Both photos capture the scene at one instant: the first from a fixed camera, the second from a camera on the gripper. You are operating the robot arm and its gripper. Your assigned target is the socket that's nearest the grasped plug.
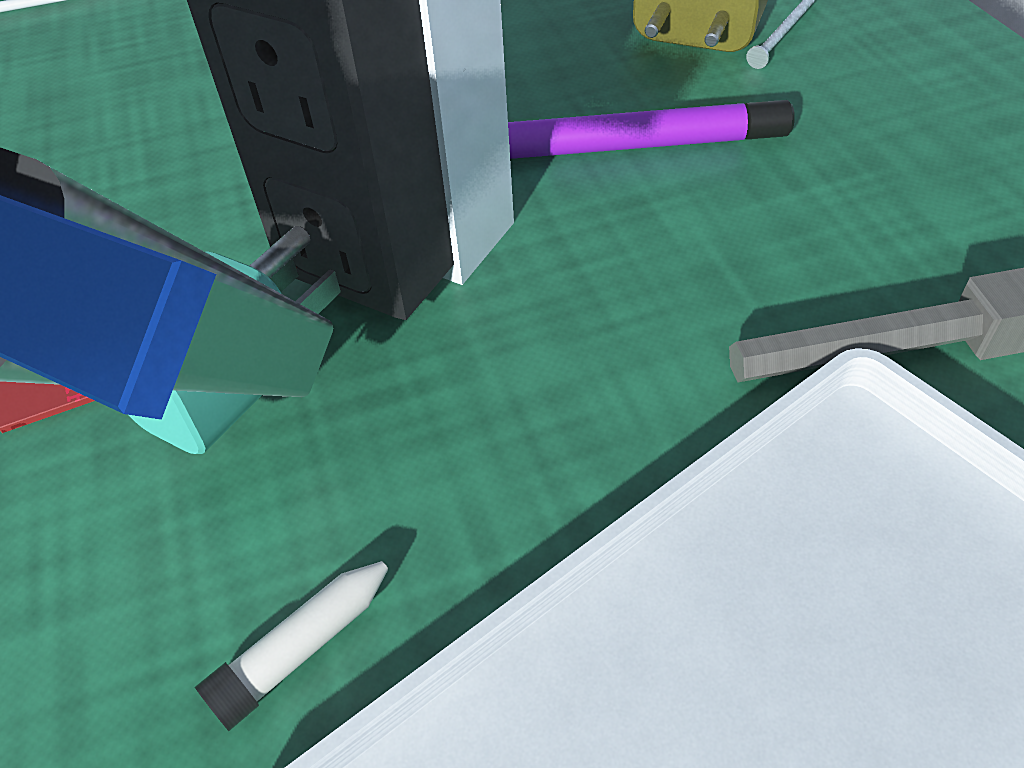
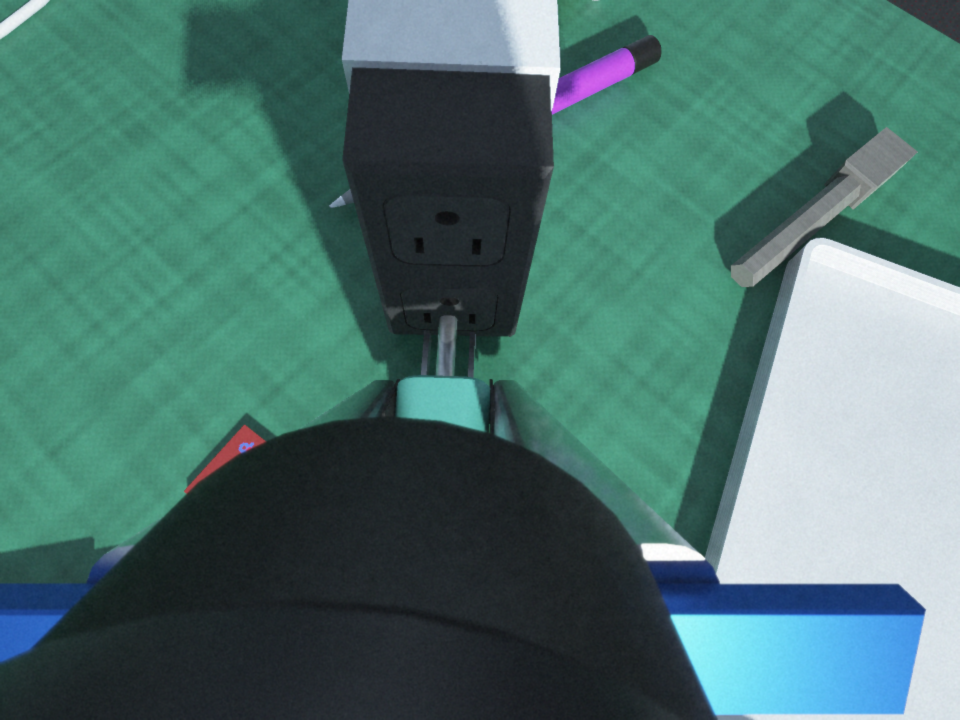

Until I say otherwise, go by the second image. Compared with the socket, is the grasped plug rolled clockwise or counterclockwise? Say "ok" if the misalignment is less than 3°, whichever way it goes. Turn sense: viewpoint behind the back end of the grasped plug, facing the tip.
ok

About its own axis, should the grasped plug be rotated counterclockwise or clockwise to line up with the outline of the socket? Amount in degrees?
Clockwise, 2°

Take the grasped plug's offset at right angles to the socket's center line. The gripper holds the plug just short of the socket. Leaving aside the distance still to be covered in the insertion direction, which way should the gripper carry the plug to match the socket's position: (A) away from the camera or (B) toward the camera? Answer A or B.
B

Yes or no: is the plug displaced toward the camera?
No

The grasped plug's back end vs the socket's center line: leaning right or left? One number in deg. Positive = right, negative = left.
-2

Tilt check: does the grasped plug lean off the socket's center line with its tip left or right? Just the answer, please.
Right

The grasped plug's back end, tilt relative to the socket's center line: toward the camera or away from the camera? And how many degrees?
Toward, 1°

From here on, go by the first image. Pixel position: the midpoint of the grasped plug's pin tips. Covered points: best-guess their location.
(309, 254)

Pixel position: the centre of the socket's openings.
(318, 237)

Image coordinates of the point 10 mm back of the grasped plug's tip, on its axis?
(280, 280)

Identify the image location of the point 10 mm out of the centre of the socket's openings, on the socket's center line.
(290, 264)

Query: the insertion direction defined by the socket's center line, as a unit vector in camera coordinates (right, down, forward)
[0.49, -0.68, 0.54]

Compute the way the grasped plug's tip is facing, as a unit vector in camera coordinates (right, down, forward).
[0.51, -0.66, 0.55]

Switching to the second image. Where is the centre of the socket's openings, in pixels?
(449, 310)

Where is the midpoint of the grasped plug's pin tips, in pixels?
(449, 326)

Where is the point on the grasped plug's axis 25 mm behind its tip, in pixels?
(444, 414)

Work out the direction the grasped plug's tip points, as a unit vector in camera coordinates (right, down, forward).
[0.03, -0.93, 0.37]

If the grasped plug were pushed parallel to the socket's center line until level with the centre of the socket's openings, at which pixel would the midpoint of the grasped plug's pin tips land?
(449, 313)

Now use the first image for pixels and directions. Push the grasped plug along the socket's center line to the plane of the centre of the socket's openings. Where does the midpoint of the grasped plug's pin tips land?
(320, 243)
